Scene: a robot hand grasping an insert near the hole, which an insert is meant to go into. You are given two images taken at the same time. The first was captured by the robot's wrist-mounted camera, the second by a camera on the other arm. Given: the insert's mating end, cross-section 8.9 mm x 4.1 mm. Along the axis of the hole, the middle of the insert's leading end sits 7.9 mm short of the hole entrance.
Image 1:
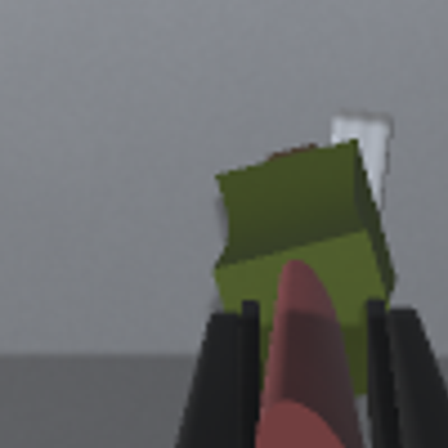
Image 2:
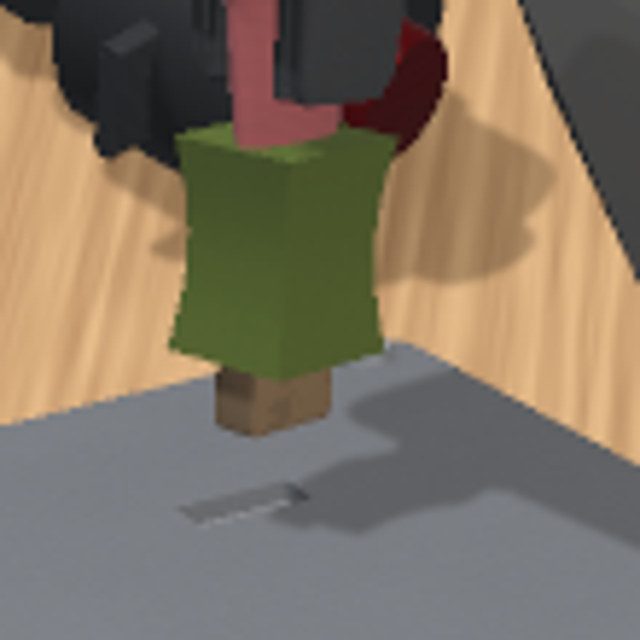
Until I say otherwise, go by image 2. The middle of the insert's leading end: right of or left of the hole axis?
right
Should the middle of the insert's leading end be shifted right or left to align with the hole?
left
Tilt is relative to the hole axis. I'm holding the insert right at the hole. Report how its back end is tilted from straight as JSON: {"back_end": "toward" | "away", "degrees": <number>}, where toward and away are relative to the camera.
{"back_end": "away", "degrees": 3}
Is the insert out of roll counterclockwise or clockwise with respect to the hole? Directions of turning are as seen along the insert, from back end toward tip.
counterclockwise
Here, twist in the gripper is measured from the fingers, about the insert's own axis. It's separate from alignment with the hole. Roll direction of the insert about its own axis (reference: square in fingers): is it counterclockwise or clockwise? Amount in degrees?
14° counterclockwise
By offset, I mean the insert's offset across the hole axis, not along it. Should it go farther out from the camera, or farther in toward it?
Farther out from the camera, 4 mm.
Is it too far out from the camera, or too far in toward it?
Too far in toward the camera, 4 mm.
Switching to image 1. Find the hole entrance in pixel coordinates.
[357, 167]
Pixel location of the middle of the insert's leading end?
[305, 197]
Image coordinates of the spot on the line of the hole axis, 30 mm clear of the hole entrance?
[388, 284]
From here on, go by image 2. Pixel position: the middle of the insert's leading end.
[272, 421]
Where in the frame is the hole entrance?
[244, 503]
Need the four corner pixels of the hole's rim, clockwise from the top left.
[175, 508], [286, 479], [314, 497], [202, 527]
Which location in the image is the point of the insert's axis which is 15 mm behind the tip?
[282, 226]
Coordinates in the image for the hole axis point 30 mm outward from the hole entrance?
[211, 125]
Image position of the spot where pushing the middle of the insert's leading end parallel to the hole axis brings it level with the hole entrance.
[280, 518]
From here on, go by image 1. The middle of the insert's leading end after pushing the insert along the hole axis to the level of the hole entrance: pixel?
[300, 170]
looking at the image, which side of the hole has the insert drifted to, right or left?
left
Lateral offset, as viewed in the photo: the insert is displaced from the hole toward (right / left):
Left
